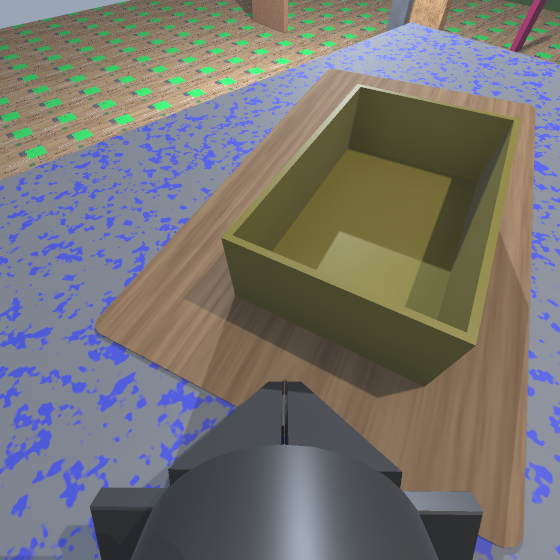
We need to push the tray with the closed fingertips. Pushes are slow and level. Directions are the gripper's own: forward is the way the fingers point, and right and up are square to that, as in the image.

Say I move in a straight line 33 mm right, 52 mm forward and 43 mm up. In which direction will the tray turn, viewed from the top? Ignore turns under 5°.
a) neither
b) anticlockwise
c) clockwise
a
